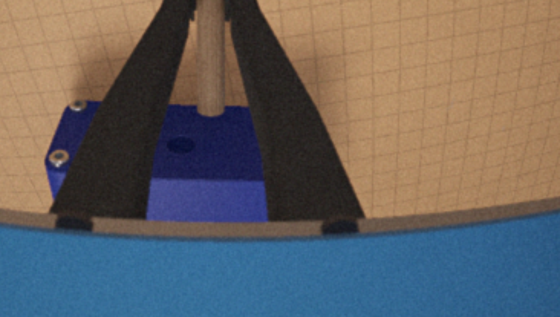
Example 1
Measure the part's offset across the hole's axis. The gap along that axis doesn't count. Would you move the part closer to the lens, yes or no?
Yes
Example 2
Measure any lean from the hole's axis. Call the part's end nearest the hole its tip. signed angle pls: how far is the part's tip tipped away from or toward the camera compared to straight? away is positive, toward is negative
-10°
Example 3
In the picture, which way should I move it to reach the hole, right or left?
left
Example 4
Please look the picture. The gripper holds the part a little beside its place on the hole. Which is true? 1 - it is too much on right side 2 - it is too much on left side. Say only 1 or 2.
1
